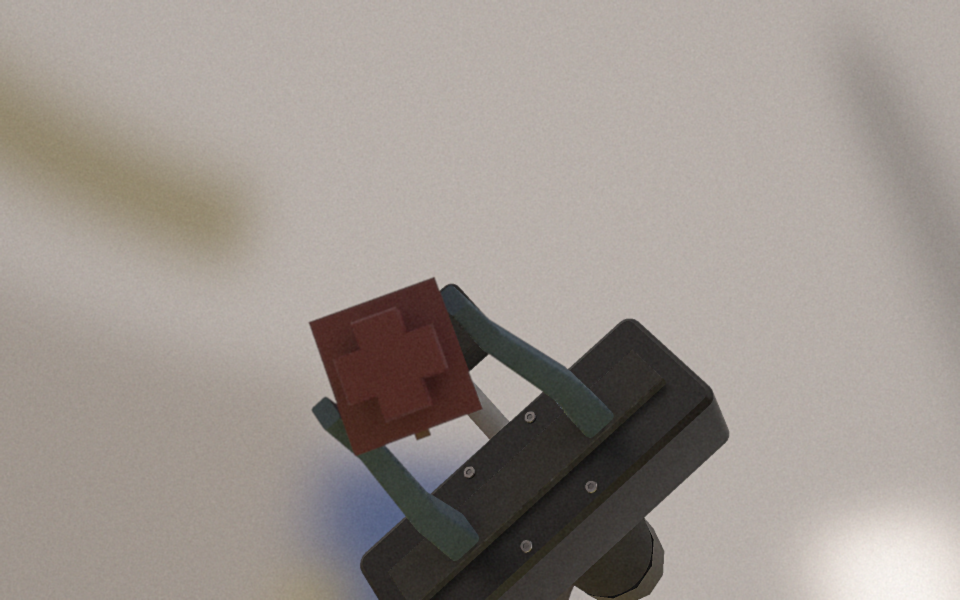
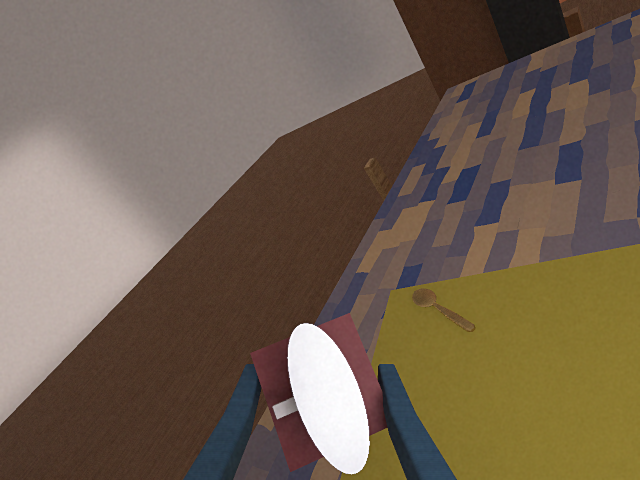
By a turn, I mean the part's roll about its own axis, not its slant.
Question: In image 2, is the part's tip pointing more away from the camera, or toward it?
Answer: away
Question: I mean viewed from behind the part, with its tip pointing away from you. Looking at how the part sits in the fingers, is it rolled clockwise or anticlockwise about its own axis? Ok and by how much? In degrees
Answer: anticlockwise, 22°
